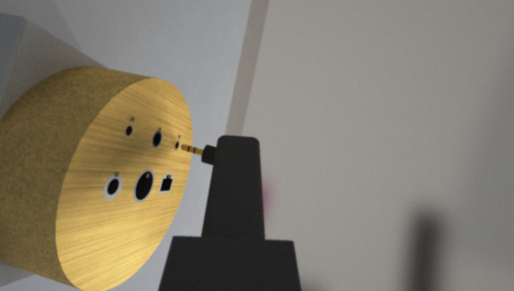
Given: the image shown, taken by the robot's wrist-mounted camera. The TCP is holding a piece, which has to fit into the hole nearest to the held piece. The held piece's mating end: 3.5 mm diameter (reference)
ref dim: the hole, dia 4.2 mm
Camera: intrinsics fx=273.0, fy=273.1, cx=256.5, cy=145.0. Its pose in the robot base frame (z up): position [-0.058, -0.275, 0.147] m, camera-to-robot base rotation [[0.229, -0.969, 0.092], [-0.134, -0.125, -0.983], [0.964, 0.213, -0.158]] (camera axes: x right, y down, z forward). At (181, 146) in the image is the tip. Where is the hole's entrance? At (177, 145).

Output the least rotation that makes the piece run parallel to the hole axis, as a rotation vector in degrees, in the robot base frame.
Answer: [-2, 3, 0]
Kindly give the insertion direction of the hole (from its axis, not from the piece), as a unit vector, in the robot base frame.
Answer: [0.00, 0.00, -1.00]
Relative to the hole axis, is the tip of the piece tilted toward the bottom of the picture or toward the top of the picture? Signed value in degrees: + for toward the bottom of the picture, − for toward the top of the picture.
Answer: -3
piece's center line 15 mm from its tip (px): (206, 153)
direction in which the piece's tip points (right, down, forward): [-0.96, -0.27, 0.12]
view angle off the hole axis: 65°
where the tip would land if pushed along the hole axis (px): (176, 145)
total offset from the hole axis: 0.5 mm
